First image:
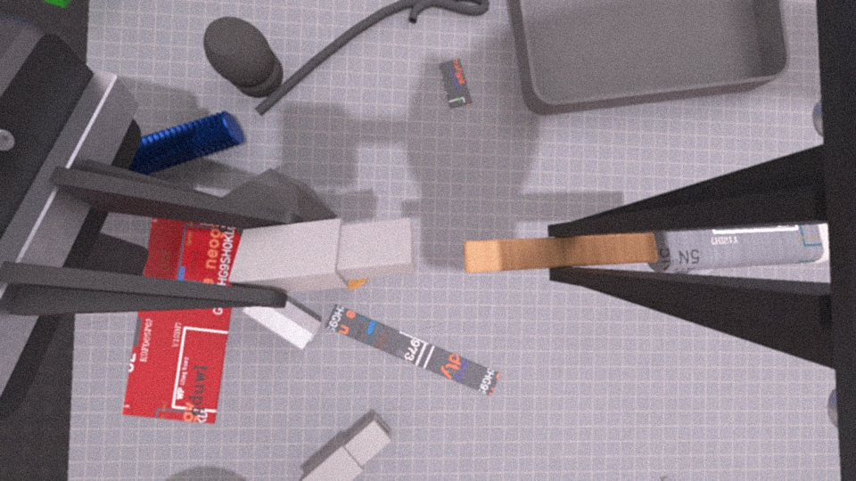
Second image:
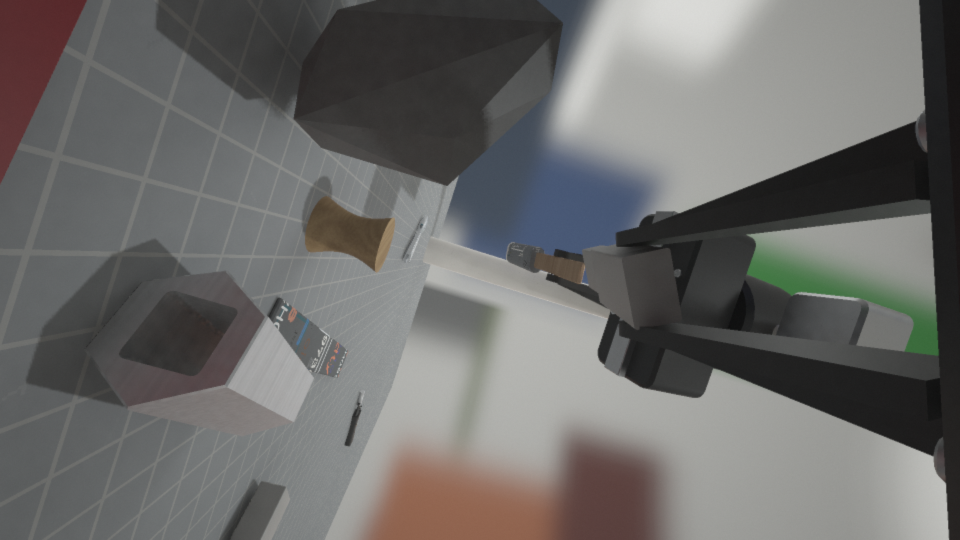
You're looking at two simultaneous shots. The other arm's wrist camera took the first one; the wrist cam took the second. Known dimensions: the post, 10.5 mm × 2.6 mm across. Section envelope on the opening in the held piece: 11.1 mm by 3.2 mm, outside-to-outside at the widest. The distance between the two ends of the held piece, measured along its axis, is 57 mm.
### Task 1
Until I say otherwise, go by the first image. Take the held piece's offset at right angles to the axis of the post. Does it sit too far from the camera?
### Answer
Yes.
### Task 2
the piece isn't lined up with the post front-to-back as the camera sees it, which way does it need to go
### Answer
forward, toward the camera
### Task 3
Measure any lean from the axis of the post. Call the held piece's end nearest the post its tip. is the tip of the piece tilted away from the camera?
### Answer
no
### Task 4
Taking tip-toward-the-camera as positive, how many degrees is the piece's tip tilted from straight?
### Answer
11.7 degrees
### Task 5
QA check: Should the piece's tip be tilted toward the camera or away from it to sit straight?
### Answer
The tip should be tilted 11.7° away from the camera.
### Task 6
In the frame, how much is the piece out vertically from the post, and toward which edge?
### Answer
4.7 mm, toward the top edge
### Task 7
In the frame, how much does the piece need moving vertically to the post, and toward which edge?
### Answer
4.7 mm, toward the bottom edge
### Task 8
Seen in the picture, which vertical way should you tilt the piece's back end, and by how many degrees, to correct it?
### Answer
Up, 3.3°
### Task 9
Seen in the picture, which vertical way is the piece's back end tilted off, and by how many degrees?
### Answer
Down, 3.3°
